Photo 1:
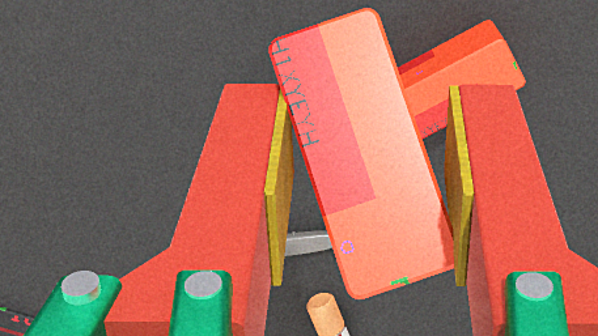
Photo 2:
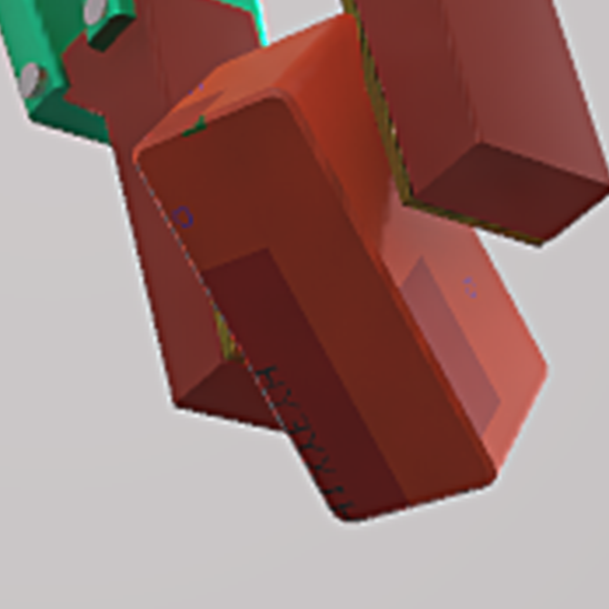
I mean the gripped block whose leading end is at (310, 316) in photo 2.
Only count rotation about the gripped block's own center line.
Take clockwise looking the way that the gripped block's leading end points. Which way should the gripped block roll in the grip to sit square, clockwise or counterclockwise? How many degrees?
18.7° clockwise
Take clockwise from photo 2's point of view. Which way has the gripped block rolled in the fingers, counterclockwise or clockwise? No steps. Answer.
Clockwise
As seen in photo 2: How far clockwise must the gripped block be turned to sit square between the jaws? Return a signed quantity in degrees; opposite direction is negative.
-18.7
